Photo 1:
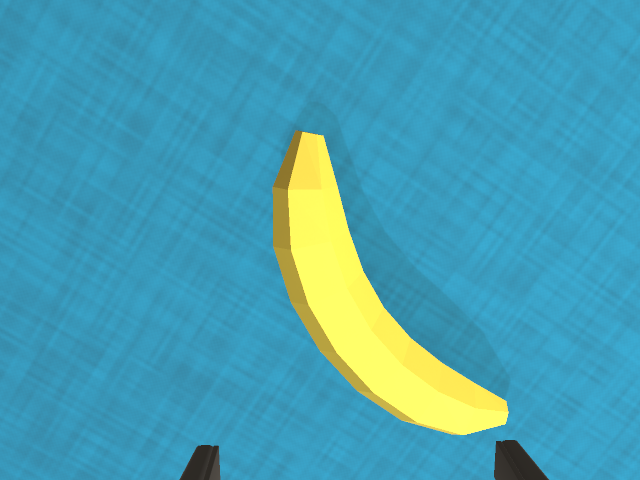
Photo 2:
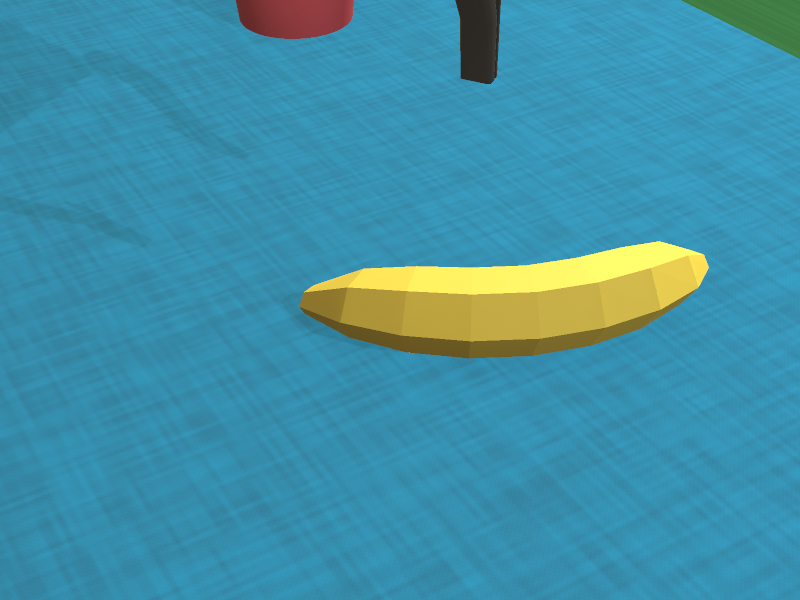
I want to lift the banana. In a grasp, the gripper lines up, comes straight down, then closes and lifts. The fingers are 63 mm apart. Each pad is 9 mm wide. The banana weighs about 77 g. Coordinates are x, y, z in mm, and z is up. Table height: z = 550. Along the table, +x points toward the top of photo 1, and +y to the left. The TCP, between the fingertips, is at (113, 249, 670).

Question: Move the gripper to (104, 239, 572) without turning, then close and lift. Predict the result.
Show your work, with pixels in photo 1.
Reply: Open fingertips: (283, 341) and (441, 339)
Their height above the table: 22 mm
Way in: clear.
The fingers overlap it by 6 mm from their tips.
They meet a corner or a slope.
That's too steep for friction to hold.
Answer: It slips out of the fingers as they lift.
